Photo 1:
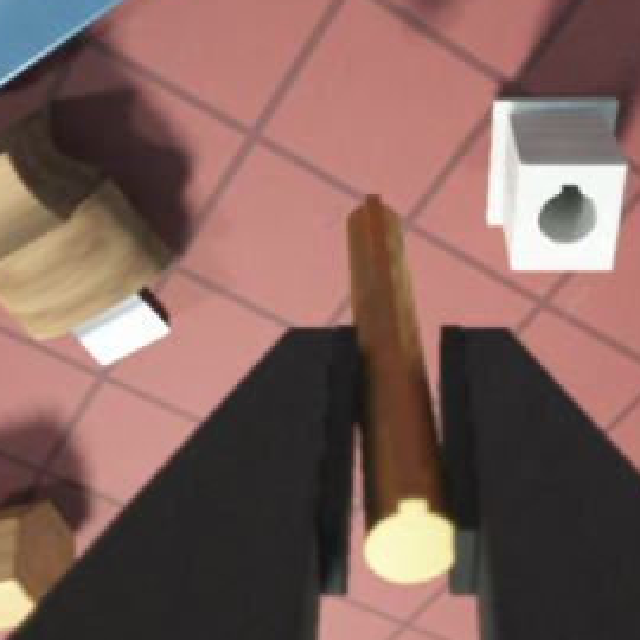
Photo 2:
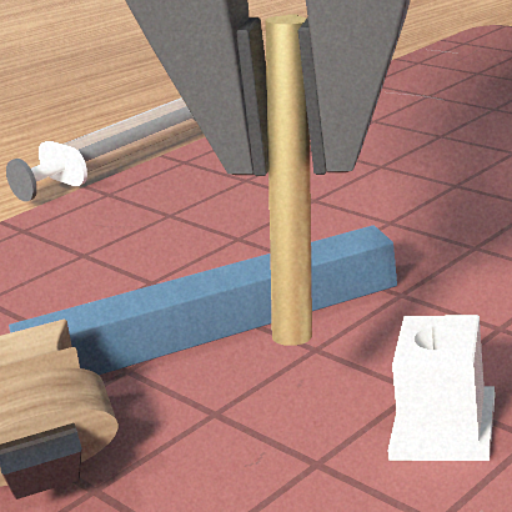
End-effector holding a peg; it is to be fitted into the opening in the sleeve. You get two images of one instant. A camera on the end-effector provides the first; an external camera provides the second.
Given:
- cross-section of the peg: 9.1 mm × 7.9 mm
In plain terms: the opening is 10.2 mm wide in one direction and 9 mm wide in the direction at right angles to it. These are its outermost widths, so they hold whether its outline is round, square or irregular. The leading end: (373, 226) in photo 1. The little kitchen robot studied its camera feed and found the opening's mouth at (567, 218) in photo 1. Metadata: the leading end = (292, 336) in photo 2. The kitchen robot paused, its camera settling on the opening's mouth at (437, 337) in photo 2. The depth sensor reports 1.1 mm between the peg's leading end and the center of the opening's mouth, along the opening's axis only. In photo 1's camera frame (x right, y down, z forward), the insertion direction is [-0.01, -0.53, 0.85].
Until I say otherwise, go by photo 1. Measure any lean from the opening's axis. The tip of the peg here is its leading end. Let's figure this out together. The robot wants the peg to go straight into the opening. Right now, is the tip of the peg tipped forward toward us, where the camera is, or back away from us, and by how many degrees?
Back away from us, 3 degrees.
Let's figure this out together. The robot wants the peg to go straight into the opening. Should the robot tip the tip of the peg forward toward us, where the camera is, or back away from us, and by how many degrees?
Forward toward us, 3 degrees.
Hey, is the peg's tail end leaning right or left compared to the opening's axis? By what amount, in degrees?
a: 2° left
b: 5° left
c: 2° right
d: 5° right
d
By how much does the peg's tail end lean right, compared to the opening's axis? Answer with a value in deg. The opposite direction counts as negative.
5
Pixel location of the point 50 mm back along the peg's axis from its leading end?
(399, 447)
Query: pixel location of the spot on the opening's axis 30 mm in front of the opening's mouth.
(607, 341)
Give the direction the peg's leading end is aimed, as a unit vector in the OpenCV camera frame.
[-0.09, -0.47, 0.88]
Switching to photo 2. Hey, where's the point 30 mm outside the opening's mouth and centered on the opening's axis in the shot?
(426, 195)
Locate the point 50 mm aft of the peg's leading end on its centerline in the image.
(288, 89)
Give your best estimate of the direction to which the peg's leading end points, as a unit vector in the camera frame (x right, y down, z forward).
[-0.01, 0.97, 0.24]
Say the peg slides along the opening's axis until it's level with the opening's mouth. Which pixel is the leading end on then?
(292, 341)
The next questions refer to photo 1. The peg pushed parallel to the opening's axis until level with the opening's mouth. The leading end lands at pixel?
(373, 223)
